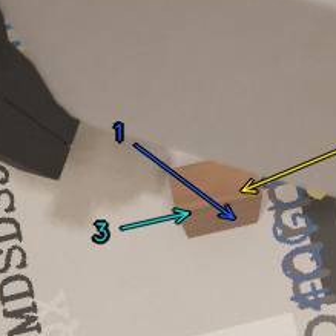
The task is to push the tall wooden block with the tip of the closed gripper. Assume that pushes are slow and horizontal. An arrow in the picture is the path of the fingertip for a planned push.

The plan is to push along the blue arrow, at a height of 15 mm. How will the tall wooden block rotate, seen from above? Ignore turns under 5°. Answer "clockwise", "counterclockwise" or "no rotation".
counterclockwise
